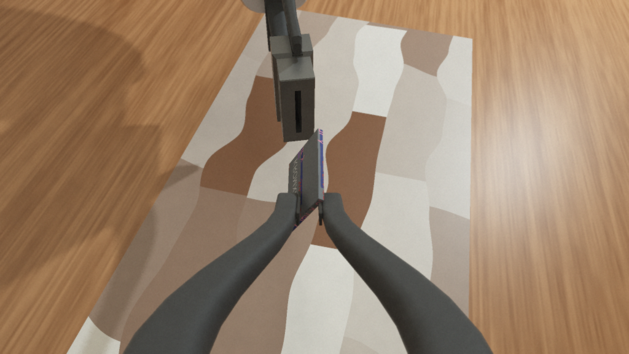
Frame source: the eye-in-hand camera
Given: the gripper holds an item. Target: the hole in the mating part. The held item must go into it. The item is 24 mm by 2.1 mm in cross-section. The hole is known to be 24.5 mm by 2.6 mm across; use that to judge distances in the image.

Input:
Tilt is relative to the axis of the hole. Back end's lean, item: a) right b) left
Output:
b

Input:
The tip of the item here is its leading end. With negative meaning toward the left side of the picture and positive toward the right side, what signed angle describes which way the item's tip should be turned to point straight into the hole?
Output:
-8°

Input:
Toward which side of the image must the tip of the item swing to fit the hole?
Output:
Left

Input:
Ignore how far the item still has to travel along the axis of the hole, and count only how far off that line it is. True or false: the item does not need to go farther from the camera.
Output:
False

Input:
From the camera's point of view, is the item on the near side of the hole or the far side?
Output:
The near side.

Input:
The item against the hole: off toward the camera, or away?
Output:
toward the camera

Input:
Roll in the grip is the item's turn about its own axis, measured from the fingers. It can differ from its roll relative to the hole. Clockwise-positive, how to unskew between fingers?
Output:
-28°

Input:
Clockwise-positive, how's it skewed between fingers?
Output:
+28°

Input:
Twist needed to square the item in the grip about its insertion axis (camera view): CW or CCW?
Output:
CCW

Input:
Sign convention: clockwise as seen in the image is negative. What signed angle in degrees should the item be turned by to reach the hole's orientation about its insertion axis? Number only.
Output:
28

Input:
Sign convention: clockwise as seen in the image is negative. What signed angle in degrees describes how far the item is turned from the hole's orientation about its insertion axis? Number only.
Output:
-28
